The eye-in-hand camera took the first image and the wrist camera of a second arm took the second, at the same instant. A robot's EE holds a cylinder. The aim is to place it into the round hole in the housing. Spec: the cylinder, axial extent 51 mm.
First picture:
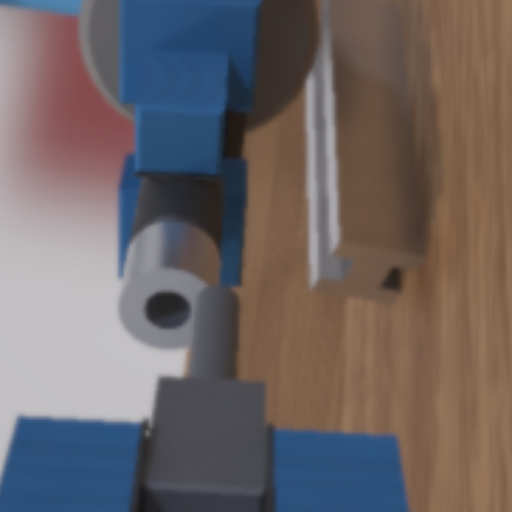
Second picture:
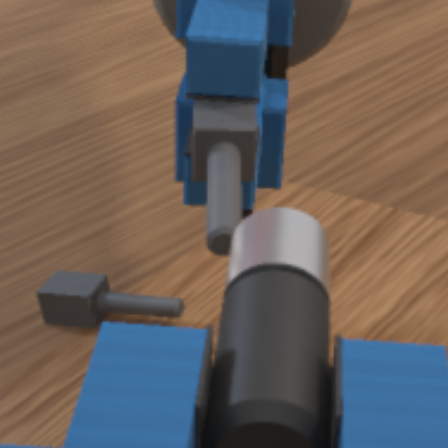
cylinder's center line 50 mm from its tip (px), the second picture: (223, 108)
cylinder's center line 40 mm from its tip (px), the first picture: (205, 472)
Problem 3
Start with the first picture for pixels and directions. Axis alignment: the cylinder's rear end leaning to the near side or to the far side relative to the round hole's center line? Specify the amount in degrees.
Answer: near side, 6°
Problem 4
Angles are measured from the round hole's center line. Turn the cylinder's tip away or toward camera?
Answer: toward
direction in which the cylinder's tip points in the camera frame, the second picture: [0.08, 0.49, -0.87]
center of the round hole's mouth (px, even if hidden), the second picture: (280, 248)
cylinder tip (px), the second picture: (224, 244)
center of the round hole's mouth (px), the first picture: (167, 310)
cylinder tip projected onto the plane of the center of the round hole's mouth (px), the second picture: (218, 282)
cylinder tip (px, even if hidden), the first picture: (218, 300)
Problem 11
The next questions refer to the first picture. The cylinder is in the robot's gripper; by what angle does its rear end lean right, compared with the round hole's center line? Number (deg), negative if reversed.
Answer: -1
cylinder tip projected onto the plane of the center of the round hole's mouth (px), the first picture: (220, 261)
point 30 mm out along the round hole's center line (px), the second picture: (287, 154)
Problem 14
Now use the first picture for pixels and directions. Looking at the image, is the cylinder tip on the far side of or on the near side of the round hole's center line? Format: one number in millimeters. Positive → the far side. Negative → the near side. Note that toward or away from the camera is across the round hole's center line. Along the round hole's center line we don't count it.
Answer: -10.4
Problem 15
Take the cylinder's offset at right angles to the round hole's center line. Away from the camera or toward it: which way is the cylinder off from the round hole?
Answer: toward
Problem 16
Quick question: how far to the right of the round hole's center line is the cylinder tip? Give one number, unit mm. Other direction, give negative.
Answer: 7.7
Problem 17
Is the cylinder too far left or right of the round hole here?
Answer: right
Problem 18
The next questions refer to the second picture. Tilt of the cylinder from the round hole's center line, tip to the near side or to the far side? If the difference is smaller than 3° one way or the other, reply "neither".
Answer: neither
